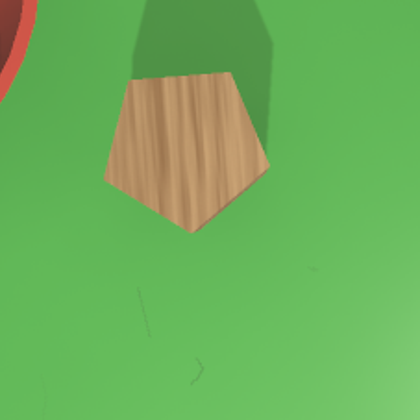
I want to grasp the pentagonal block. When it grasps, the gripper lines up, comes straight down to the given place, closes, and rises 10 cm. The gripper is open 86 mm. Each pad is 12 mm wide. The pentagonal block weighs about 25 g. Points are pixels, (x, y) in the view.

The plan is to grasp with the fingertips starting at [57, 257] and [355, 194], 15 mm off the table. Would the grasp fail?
Yes
